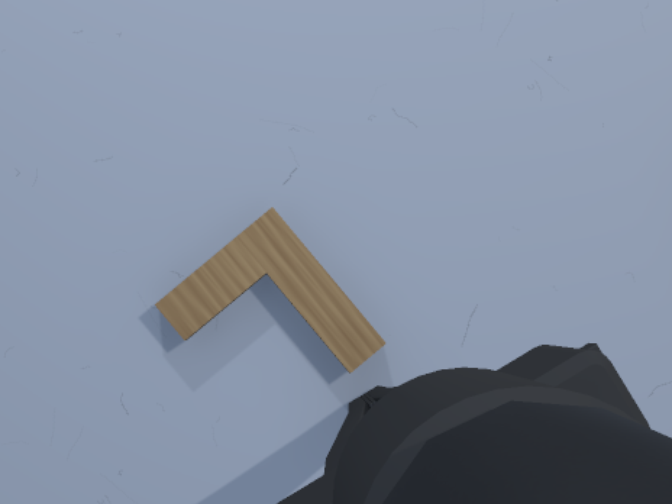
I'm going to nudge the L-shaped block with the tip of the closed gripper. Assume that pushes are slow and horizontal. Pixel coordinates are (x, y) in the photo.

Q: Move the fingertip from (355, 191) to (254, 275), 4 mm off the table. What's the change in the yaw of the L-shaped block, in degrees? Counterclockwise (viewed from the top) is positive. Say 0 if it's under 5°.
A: 21
